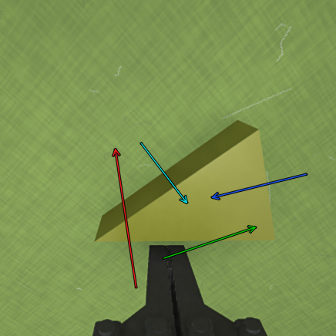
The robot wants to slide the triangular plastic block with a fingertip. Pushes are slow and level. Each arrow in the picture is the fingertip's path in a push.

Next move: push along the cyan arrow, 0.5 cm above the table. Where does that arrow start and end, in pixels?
From [141, 143] to [186, 202]

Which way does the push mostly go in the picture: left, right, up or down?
down

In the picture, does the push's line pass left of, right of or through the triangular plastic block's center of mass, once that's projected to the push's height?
Left of it

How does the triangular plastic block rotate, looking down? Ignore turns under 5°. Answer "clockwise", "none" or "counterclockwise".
counterclockwise
